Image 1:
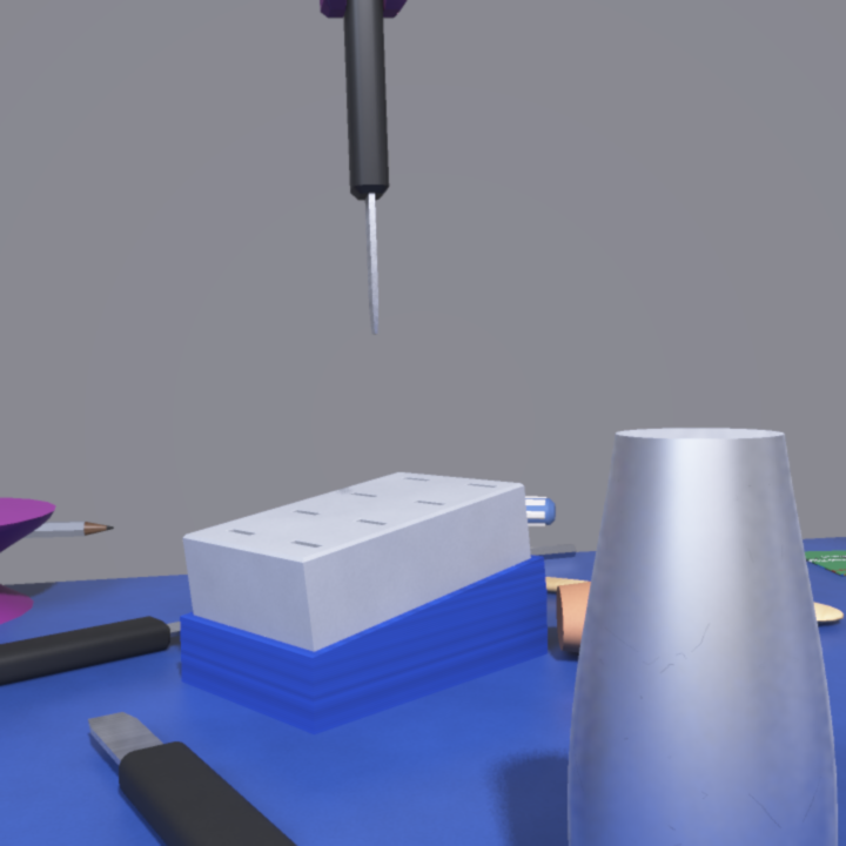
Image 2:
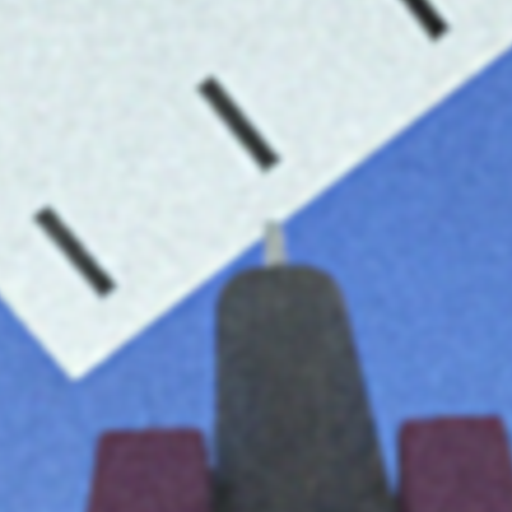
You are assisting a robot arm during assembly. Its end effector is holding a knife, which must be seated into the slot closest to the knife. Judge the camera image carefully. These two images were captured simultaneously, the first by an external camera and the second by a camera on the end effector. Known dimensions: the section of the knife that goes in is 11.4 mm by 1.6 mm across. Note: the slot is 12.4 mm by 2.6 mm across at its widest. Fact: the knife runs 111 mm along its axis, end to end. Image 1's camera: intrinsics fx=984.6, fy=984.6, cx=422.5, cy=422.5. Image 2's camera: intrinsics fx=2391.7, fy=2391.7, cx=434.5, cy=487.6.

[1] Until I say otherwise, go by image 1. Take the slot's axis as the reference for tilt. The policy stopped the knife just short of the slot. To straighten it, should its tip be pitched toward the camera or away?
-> Its tip should be pitched away from the camera.
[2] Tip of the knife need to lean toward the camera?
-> No
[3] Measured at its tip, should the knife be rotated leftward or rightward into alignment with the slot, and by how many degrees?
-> Rightward, 4.3°
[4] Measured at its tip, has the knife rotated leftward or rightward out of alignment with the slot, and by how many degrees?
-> Leftward, 4.3°
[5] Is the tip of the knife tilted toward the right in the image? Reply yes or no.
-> no
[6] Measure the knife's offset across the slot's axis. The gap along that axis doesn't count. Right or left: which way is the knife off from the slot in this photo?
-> It's off to the right.
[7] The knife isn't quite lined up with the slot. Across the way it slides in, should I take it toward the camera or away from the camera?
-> away
